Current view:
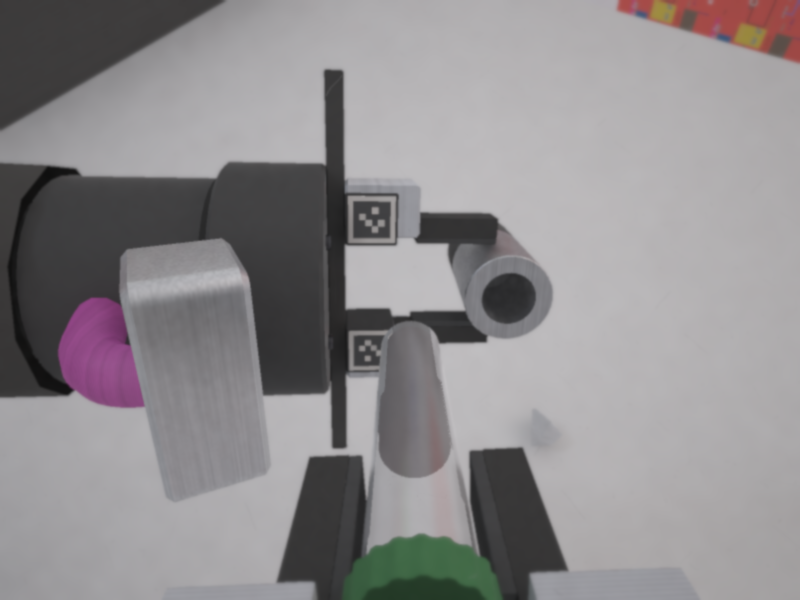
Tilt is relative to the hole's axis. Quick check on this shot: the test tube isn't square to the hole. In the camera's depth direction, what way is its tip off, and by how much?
Away from the camera, 2°
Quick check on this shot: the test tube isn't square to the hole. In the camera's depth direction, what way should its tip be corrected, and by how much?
Toward the camera, 2°
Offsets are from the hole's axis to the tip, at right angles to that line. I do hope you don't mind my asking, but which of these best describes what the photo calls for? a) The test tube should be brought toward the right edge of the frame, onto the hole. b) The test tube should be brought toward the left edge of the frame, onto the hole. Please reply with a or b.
a
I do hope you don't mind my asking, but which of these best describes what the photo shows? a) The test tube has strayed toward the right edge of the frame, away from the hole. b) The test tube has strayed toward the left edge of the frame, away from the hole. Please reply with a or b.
b
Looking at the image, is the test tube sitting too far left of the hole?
Yes
